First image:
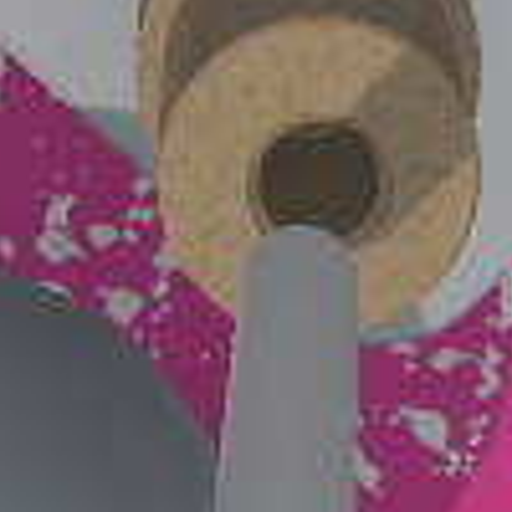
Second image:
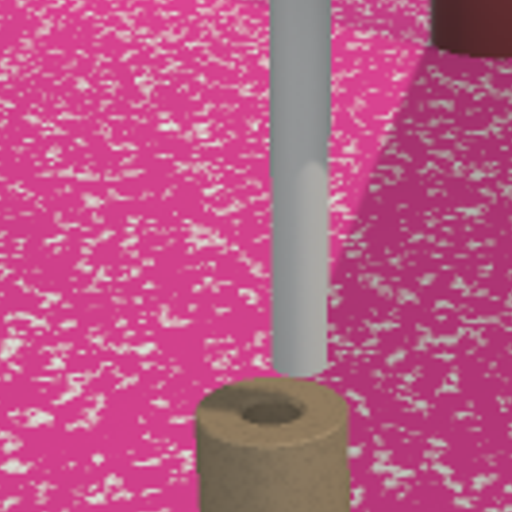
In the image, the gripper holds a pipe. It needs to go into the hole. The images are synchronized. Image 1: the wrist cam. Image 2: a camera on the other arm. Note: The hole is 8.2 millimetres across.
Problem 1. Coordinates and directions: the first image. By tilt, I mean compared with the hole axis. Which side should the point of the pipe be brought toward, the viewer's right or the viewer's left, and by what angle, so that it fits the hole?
The viewer's left, 3°

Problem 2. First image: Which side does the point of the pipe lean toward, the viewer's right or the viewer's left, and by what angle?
The viewer's right, 3°

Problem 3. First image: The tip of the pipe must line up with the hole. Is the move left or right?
right

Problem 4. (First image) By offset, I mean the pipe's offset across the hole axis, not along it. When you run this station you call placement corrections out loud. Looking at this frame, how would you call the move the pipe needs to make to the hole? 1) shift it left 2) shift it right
2

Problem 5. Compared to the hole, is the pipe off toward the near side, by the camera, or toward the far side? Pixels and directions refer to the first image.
Toward the far side, 4 mm.

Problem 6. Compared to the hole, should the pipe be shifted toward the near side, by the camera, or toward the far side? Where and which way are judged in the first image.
Toward the near side, 4 mm.
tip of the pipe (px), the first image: (299, 283)
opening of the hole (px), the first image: (319, 187)
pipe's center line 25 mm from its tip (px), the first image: (288, 461)
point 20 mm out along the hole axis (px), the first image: (331, 311)
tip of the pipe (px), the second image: (299, 364)
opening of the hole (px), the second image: (271, 409)
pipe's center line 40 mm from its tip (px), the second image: (300, 88)
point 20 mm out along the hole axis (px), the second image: (267, 277)
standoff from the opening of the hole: 7 mm
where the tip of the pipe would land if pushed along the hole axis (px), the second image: (300, 407)
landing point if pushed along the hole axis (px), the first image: (296, 243)

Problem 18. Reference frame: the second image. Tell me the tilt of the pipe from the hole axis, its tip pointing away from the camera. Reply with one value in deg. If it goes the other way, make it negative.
3

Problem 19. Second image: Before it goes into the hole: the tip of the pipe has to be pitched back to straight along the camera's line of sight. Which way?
Toward the lens

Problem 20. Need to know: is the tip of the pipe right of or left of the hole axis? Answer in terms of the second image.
right

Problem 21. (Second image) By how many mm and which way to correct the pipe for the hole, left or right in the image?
4 mm left
